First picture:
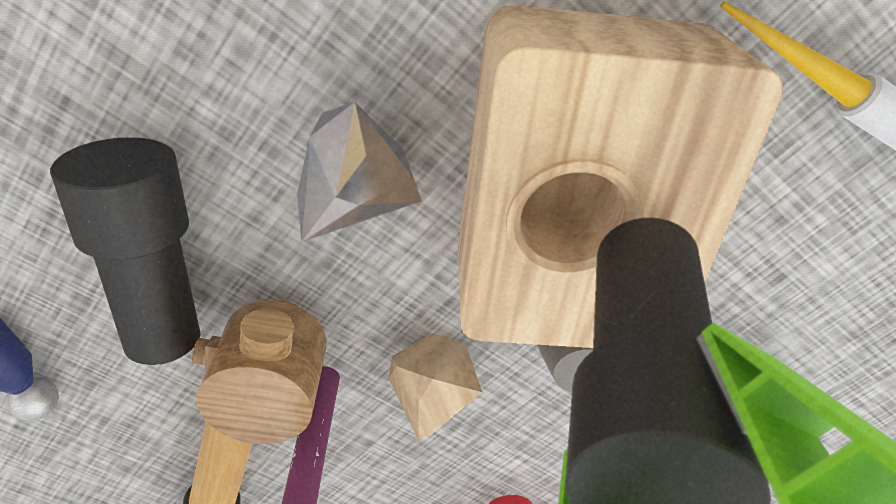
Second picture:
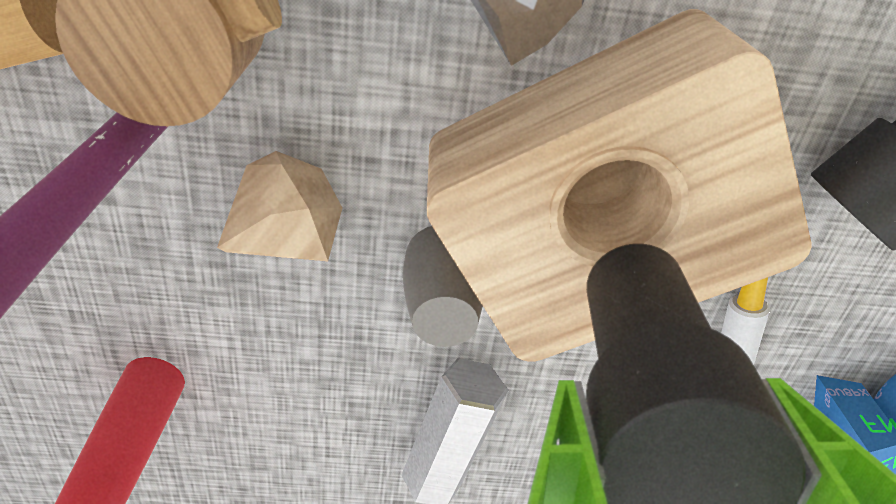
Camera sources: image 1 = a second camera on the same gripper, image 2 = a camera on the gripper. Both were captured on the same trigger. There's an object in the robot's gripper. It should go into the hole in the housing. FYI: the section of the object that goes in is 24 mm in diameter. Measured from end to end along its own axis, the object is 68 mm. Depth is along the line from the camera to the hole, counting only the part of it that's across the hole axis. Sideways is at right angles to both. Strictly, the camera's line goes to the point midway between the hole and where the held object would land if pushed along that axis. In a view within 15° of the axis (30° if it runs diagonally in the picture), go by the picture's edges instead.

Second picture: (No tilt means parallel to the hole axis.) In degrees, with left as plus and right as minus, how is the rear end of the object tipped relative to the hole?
+1.8°
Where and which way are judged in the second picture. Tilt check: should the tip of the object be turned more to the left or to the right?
left
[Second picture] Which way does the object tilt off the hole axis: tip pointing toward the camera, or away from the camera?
away
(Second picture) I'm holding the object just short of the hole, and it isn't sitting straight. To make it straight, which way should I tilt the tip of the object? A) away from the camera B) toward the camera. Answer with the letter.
B
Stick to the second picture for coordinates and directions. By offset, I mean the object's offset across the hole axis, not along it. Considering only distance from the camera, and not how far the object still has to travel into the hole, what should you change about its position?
Move it closer to the camera
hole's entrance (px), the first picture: (574, 223)
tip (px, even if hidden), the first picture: (646, 254)
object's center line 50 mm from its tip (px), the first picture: (657, 409)
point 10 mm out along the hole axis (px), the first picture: (582, 246)
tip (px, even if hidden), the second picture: (633, 283)
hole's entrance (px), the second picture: (618, 212)
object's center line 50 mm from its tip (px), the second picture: (674, 406)
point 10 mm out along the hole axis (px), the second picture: (628, 234)
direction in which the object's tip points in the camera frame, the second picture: [0.12, -0.41, 0.91]
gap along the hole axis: 6.2 mm
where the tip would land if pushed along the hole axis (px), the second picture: (627, 268)
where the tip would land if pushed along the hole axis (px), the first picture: (639, 240)
